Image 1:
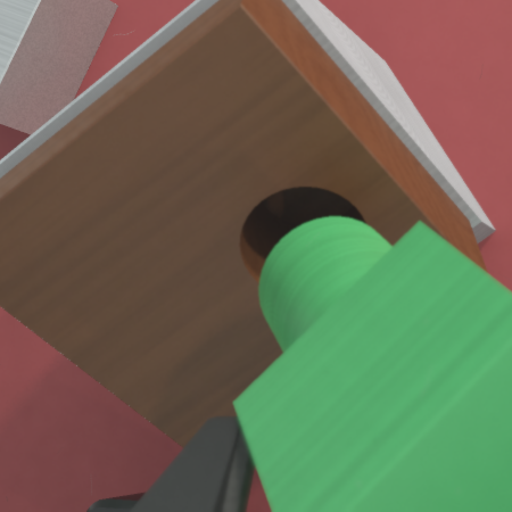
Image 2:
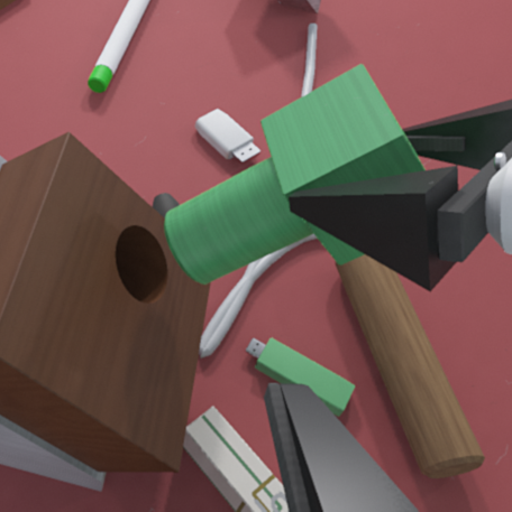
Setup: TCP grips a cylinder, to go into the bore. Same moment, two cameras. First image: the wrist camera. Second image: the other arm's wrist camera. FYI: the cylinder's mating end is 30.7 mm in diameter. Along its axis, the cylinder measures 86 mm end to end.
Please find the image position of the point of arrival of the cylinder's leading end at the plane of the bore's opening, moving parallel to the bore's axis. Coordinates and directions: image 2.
(148, 258)
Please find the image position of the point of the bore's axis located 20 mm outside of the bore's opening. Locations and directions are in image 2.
(183, 252)
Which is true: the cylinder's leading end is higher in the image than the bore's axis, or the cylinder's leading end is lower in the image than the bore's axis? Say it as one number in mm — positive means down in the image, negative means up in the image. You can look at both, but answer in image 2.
-1
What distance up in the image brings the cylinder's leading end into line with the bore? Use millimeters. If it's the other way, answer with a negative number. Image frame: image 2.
-1
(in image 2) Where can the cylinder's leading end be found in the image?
(183, 249)
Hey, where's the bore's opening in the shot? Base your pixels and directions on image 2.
(142, 263)
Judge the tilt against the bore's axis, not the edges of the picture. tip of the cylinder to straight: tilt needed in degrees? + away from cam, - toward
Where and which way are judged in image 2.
+15°
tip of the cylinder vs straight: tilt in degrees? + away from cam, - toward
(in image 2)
-15°
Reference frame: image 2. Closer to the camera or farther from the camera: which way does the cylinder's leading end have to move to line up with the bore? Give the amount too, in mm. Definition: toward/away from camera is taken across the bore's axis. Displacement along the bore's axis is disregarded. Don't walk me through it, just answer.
closer, 5 mm
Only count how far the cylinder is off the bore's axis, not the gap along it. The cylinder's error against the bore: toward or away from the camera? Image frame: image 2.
Away
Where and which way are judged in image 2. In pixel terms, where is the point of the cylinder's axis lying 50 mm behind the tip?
(305, 188)
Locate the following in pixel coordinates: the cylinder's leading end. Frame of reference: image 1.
(326, 279)
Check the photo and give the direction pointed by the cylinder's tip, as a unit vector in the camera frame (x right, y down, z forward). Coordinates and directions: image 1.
[-0.42, -0.26, 0.87]
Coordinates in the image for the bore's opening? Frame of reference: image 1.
(305, 244)
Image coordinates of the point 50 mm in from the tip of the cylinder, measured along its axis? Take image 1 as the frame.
(409, 386)
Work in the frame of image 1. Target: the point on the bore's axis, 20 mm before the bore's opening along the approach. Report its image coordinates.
(303, 288)
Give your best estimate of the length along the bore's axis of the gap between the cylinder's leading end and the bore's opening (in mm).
17 mm
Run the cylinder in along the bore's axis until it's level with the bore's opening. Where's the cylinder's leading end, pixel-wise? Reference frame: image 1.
(326, 242)
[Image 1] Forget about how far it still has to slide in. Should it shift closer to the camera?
No
